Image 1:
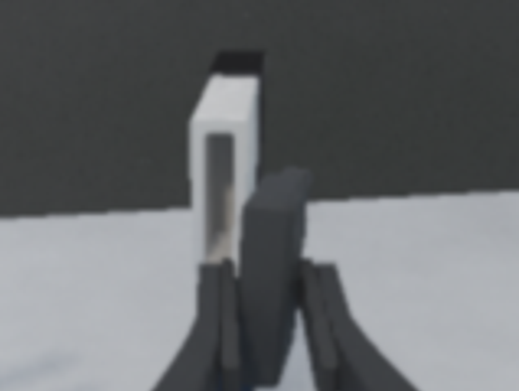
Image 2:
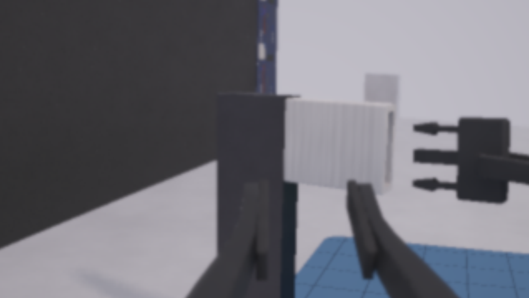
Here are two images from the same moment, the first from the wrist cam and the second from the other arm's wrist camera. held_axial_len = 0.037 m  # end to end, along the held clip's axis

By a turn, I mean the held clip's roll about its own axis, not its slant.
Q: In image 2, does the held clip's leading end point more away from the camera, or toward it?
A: Away
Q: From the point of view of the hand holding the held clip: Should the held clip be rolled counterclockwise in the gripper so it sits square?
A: Yes
